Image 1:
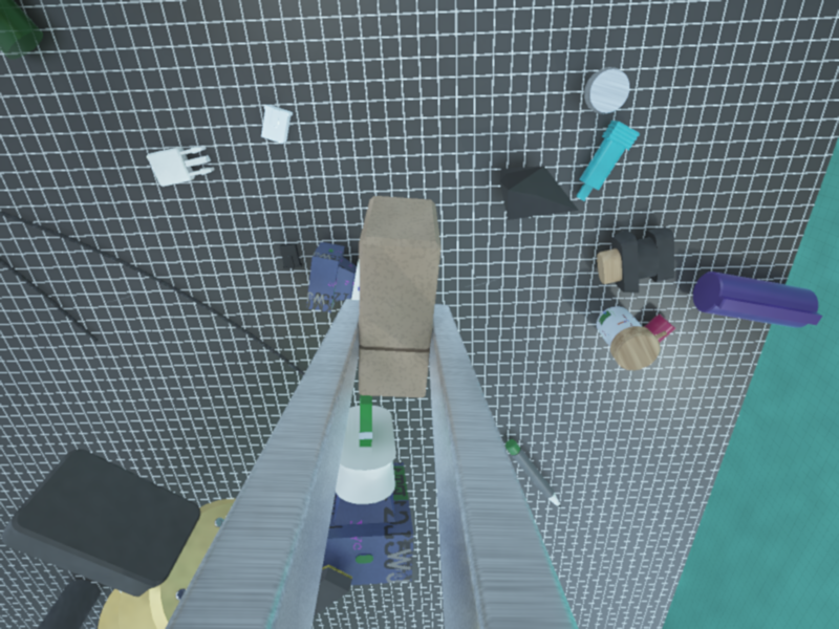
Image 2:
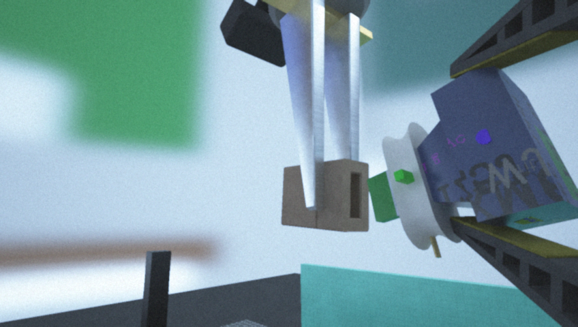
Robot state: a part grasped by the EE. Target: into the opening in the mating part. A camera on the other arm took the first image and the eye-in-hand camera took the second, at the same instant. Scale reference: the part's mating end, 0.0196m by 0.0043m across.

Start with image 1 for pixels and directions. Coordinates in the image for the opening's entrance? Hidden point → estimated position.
(393, 360)

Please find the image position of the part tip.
(366, 393)

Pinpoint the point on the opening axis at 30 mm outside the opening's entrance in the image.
(390, 425)

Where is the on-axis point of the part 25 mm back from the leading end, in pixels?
(365, 455)

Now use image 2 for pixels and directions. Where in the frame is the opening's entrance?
(356, 195)

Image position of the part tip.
(374, 201)

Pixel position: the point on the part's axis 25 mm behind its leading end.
(427, 180)

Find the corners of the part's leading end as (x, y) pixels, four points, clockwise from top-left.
(366, 180), (372, 182), (381, 222), (375, 221)

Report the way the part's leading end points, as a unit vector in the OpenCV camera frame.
[-0.61, 0.40, 0.68]

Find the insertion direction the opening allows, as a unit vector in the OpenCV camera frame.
[-0.61, 0.10, 0.79]

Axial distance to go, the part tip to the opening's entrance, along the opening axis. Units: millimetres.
18 mm

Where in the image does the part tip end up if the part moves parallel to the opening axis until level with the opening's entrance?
(343, 200)

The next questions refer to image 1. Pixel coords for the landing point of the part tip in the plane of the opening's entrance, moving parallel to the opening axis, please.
(366, 353)

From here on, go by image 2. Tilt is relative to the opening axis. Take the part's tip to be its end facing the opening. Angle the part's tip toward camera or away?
away

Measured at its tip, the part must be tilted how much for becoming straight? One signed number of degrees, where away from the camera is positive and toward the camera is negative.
+3°

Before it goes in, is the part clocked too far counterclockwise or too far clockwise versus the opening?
clockwise

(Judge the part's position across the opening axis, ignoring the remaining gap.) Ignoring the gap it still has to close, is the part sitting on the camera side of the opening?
Yes

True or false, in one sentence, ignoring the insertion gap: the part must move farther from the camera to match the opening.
True, it must move farther from the camera.

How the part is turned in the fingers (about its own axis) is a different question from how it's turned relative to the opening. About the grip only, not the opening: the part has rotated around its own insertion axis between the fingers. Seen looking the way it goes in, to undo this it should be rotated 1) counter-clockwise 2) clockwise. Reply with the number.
1

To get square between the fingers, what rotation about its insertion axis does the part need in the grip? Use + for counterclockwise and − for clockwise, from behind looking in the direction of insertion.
16°

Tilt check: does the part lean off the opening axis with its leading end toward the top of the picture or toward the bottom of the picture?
down

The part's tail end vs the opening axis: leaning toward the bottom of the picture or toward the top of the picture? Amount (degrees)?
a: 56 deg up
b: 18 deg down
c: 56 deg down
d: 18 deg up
d

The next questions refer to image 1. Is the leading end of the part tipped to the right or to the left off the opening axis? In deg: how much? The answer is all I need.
1 deg left

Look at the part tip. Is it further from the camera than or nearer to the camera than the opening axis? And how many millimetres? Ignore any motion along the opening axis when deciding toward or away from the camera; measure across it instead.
3 mm further

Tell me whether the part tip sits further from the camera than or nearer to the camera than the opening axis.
further
